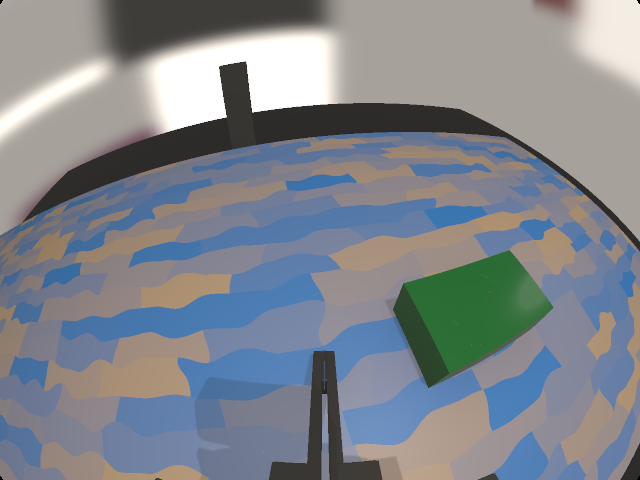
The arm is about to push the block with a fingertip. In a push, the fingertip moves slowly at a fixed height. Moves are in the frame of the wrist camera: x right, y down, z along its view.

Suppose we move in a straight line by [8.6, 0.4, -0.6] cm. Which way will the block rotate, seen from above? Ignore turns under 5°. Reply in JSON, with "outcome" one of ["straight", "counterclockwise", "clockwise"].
{"outcome": "counterclockwise"}

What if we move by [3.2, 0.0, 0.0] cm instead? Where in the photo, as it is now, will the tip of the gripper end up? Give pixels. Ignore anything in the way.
[379, 354]

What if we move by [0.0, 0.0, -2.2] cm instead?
[324, 376]

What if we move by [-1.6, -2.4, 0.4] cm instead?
[294, 314]

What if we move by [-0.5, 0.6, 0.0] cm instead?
[315, 366]

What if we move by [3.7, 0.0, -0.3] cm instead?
[390, 356]
